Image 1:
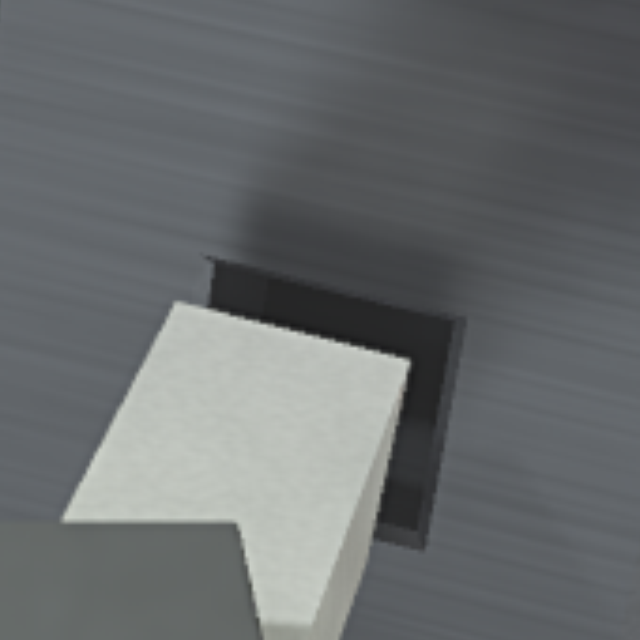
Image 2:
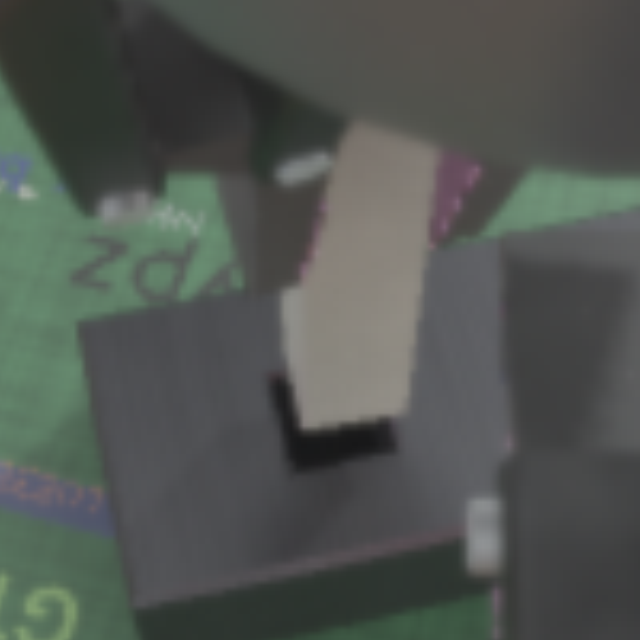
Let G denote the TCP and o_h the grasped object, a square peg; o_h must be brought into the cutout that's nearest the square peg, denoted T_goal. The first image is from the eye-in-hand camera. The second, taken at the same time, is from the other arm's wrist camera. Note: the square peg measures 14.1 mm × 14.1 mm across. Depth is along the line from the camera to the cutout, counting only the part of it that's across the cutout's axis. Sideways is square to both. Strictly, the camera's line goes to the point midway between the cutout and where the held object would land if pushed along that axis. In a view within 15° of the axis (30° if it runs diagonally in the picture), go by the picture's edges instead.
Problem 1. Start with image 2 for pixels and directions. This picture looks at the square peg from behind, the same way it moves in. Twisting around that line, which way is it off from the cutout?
Clockwise.

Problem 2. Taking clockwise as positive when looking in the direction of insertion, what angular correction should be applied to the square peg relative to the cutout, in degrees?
-2°

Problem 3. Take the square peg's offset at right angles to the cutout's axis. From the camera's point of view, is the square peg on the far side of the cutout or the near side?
The far side

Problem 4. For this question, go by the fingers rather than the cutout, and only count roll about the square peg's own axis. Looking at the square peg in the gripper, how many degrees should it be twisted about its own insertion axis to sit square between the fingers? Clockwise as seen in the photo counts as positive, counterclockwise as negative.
-7°

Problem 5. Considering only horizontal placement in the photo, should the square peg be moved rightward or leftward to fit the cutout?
It should be moved leftward.

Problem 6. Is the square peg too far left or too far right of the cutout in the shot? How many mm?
Right, 1.6 mm

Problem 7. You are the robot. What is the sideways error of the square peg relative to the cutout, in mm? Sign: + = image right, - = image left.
+1.6 mm

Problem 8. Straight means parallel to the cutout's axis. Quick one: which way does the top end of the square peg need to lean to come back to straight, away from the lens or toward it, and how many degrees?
Away from the lens, 2°

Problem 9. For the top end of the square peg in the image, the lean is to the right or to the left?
right

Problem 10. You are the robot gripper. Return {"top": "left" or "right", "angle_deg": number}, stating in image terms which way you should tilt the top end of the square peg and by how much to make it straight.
{"top": "left", "angle_deg": 2}
